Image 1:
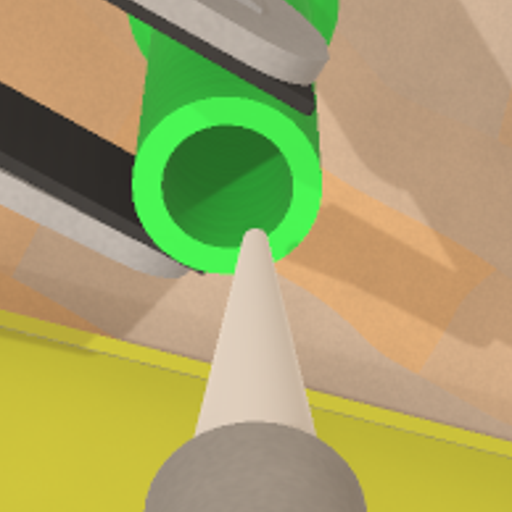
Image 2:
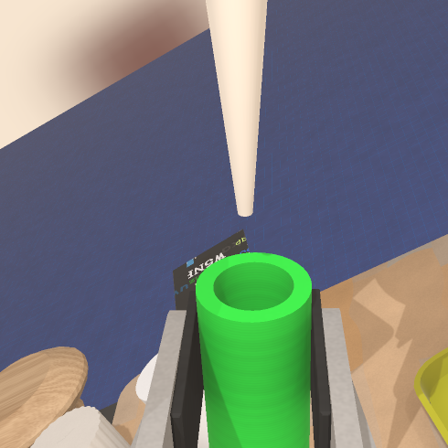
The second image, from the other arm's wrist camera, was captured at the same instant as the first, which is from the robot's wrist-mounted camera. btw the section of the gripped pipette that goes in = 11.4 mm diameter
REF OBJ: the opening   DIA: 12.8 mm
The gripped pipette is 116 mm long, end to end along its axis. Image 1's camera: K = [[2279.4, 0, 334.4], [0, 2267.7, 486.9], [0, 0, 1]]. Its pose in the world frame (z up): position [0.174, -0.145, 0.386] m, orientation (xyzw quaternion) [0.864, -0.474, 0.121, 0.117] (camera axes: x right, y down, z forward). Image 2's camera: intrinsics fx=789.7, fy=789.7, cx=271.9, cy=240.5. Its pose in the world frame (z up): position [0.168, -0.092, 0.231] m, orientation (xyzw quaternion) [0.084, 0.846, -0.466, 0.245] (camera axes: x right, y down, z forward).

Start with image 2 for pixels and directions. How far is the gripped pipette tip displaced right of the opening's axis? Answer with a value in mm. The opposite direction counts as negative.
-0.9
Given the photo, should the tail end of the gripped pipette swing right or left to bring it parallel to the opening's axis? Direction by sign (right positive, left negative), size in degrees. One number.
0
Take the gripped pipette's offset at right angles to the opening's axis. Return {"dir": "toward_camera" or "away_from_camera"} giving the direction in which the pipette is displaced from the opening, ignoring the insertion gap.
{"dir": "away_from_camera"}
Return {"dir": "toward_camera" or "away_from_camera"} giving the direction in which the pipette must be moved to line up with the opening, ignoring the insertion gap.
{"dir": "toward_camera"}
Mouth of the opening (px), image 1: (227, 187)
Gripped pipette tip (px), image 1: (255, 240)
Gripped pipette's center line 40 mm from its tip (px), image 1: (255, 439)
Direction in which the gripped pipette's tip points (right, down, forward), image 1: [-0.03, -0.48, 0.87]
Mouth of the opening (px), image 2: (253, 285)
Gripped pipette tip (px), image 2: (245, 212)
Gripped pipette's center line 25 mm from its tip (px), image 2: (238, 55)
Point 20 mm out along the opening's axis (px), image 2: (249, 174)
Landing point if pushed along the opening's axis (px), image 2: (247, 275)
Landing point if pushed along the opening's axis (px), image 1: (255, 192)
